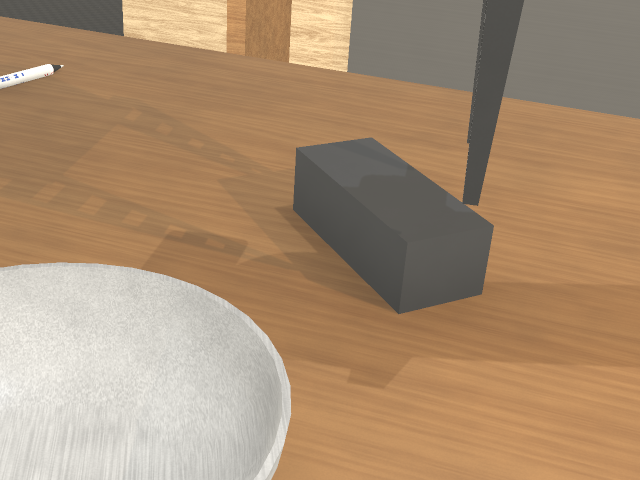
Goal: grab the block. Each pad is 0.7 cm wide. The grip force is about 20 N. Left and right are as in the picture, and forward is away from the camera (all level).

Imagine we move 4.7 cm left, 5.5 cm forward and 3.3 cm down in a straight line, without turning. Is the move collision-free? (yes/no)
no
